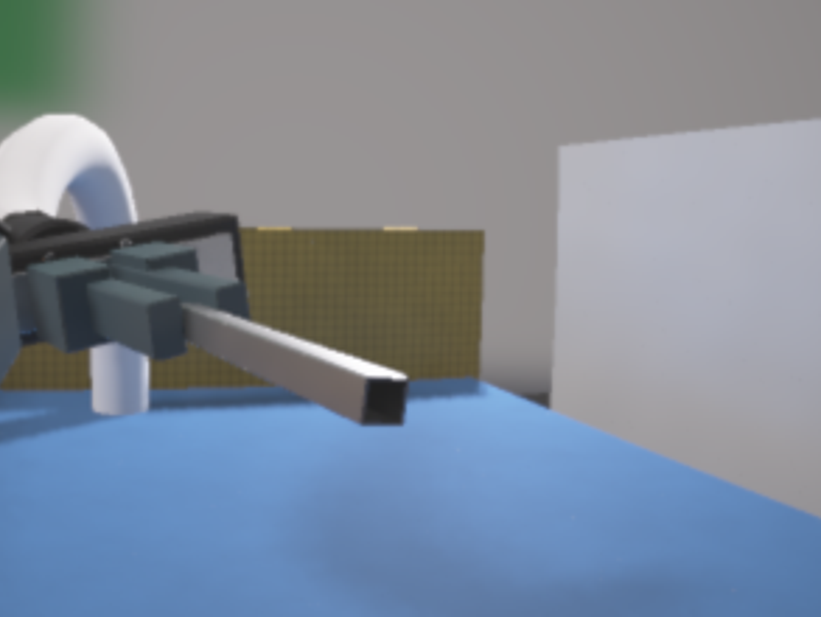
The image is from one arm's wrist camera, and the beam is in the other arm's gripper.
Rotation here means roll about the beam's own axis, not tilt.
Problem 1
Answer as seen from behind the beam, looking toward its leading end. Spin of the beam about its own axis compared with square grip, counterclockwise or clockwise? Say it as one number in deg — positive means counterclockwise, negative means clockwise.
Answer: 15
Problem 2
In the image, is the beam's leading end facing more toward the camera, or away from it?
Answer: Toward
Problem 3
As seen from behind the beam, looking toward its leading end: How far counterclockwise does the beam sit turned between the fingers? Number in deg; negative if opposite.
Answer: 15
